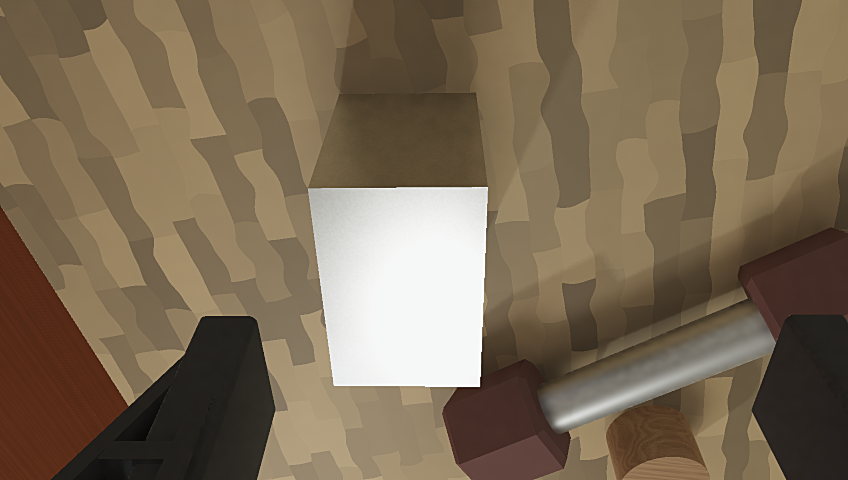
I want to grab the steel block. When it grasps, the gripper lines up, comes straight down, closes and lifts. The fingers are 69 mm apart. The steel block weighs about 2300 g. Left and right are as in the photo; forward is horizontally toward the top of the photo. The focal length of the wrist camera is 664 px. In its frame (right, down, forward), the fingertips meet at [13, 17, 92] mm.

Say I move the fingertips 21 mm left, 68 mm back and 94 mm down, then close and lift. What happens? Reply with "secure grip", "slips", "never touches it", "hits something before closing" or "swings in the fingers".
never touches it

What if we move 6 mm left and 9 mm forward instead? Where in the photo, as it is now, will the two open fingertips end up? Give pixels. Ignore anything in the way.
[211, 314] and [736, 313]

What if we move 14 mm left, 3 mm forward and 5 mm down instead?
[176, 324] and [657, 322]

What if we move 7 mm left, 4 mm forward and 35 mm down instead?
[266, 208] and [650, 206]

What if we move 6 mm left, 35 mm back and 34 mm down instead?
[294, 369] and [621, 368]

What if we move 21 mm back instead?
[285, 462] and [726, 463]

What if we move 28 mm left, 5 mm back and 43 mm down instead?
[175, 227] and [523, 225]
